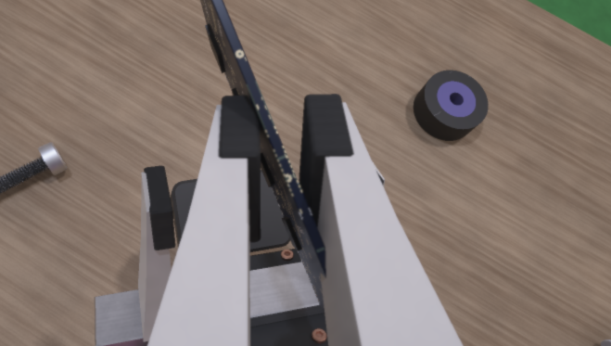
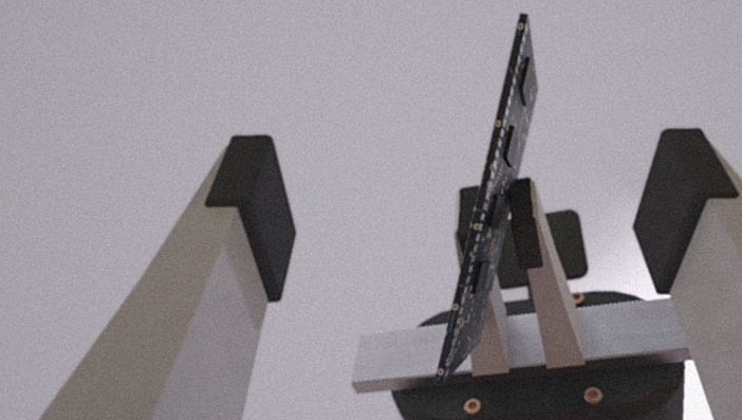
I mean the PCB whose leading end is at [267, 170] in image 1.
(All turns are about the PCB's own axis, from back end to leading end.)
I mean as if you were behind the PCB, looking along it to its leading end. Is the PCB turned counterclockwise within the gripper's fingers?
yes
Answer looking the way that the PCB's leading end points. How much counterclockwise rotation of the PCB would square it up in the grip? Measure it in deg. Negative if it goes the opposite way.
-21
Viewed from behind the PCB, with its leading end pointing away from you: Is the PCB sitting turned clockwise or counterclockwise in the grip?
counterclockwise
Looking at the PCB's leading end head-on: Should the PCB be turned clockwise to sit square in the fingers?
no
